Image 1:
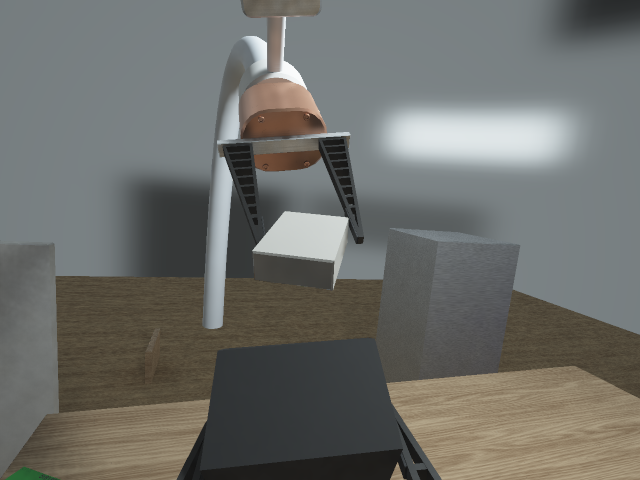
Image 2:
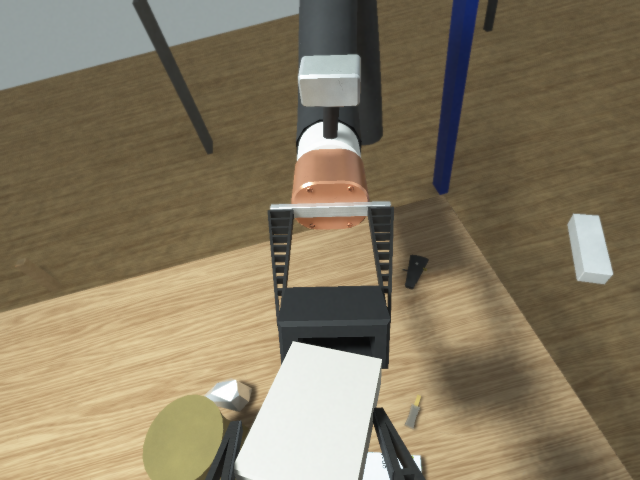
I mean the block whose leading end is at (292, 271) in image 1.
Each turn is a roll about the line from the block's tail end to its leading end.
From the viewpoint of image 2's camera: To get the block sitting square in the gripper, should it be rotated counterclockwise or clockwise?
Clockwise
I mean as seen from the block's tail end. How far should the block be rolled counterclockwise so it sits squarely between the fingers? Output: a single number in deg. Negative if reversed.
-4
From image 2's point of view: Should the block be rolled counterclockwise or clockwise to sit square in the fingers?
Clockwise
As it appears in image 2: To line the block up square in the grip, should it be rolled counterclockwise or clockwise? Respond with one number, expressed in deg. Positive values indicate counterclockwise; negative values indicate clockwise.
-4
